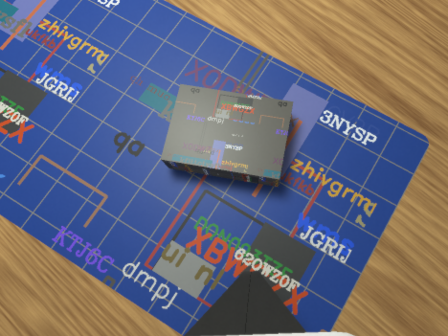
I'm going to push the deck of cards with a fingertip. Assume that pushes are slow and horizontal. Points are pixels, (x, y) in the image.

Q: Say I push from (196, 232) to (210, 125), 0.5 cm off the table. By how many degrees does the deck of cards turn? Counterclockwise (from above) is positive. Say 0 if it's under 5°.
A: -31
